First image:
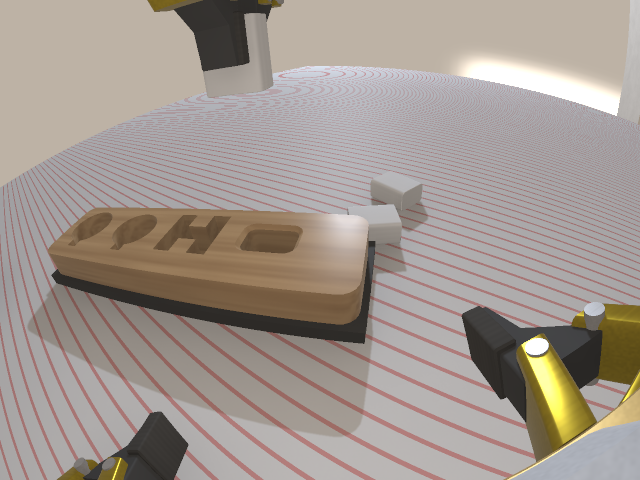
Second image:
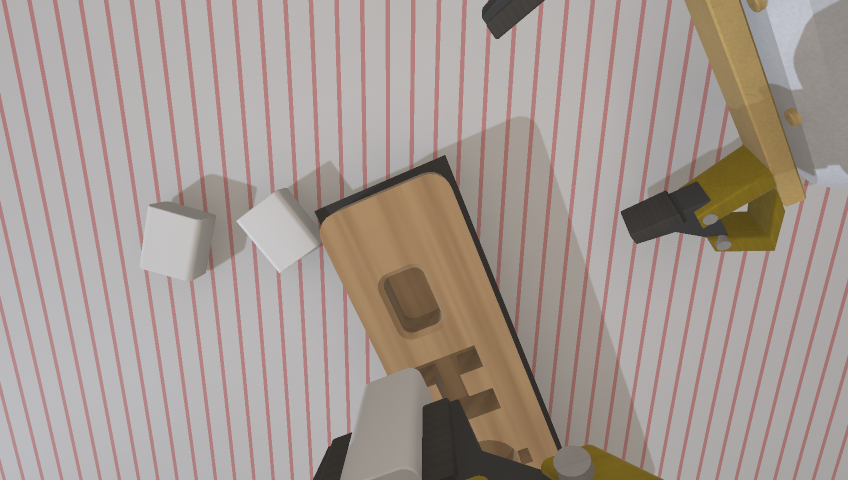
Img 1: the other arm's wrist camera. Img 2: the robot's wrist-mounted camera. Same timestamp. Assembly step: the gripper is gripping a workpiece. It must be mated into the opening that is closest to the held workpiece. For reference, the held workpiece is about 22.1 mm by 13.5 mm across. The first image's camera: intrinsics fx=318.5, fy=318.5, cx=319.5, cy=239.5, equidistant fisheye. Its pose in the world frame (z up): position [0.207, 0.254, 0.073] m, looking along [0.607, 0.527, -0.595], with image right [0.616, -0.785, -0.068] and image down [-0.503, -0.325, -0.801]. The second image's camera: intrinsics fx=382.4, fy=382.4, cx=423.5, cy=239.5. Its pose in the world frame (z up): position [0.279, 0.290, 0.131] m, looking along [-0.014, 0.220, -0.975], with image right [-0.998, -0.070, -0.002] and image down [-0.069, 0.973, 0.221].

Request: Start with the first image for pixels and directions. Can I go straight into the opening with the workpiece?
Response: Yes. It's lined up and straight, so guide it straight in.

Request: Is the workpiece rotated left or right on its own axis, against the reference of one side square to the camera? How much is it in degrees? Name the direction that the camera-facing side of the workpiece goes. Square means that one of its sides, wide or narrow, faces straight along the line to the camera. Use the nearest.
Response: 25.8° left
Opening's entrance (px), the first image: x=268, y=237
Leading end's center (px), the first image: x=240, y=91
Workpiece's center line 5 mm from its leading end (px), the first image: x=238, y=77
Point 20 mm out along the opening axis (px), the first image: x=261, y=198
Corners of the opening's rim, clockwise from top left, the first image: x=249, y=225, x=300, y=228, x=290, y=251, x=236, y=246
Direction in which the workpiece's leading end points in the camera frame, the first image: [0.07, 0.80, 0.59]
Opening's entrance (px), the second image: x=412, y=302
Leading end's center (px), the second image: x=408, y=415
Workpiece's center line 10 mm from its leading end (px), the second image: x=406, y=449
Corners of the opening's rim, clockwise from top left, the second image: x=379, y=282, x=420, y=265, x=445, y=322, x=405, y=338
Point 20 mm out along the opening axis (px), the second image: x=411, y=325
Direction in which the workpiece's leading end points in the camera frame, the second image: [0.00, -0.22, 0.98]
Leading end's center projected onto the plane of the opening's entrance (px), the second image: x=415, y=303
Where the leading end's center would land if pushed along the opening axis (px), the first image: x=266, y=238

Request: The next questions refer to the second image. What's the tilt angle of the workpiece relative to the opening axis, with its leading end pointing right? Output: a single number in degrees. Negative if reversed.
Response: 0.0
